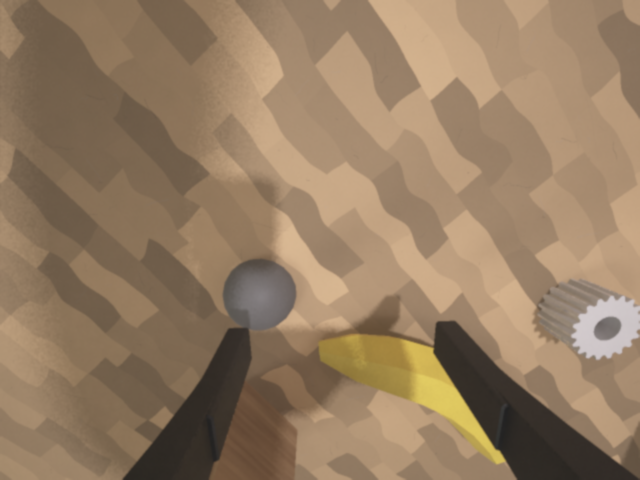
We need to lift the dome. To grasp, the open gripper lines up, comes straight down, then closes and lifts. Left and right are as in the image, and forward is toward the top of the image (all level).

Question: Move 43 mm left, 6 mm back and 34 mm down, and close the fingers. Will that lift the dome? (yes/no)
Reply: no

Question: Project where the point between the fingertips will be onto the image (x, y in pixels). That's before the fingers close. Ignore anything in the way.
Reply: (256, 312)

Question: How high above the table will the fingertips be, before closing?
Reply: 13 mm
